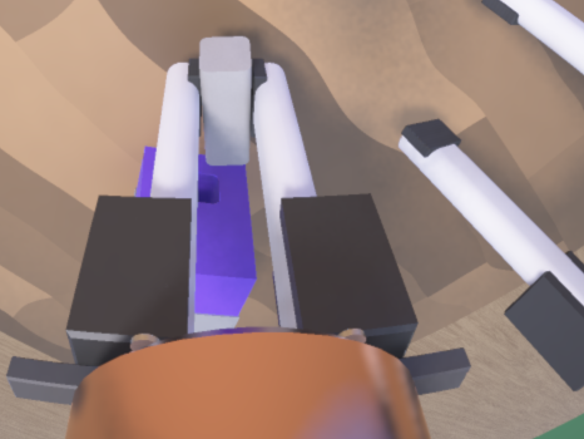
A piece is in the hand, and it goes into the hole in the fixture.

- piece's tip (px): (227, 148)
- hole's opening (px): (200, 187)
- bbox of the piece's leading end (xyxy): [205, 131, 249, 165]
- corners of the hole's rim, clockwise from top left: (181, 170), (218, 175), (219, 203), (180, 198)
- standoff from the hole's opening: 34 mm
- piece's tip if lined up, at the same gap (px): (216, 132)
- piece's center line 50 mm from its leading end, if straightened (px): (259, 44)
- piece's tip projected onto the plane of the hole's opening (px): (209, 202)
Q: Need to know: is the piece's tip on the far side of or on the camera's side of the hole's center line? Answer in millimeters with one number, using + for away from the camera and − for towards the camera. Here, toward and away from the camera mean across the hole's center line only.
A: -7
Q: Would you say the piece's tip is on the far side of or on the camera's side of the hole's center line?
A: camera's side
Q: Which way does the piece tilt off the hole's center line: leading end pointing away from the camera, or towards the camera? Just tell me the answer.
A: away
